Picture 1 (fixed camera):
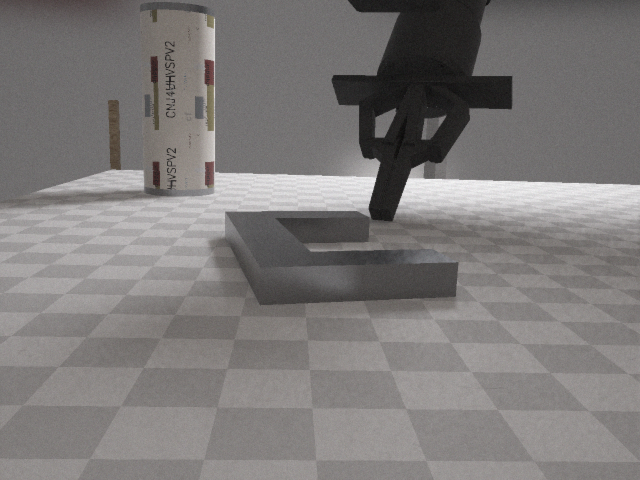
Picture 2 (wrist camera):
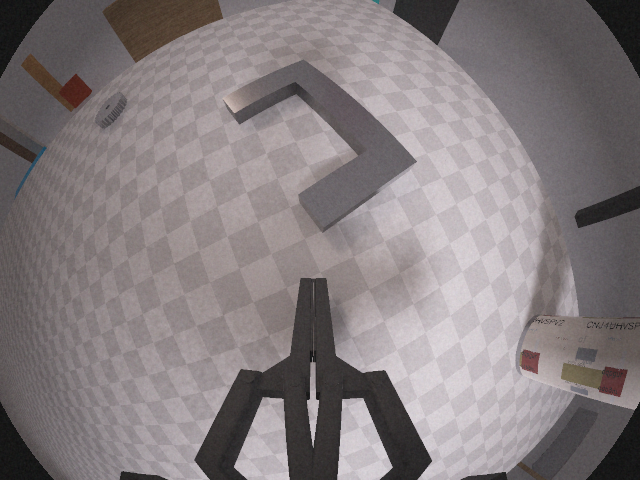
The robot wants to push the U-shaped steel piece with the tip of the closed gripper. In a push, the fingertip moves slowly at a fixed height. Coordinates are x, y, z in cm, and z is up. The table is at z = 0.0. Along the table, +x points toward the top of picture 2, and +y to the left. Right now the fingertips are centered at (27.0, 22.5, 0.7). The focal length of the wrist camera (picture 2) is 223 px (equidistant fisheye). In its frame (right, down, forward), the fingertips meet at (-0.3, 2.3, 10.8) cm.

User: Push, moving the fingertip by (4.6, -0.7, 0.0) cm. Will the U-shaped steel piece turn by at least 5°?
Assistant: No.
